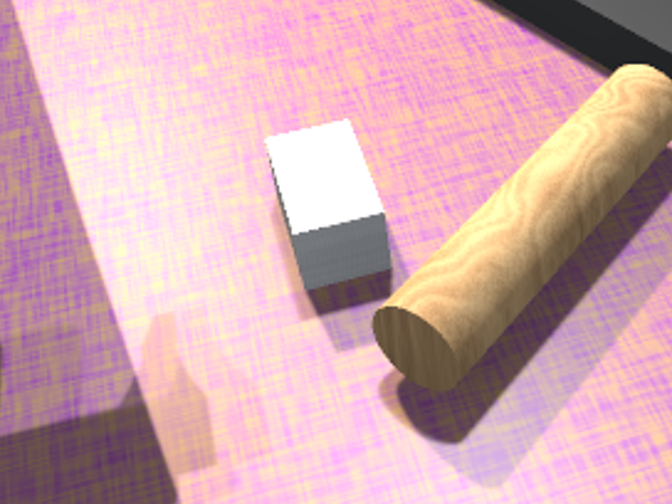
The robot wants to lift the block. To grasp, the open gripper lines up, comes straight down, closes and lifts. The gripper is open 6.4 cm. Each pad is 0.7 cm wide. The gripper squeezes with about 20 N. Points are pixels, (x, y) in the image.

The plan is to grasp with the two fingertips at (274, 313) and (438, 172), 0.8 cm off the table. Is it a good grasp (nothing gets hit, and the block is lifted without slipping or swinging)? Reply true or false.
false
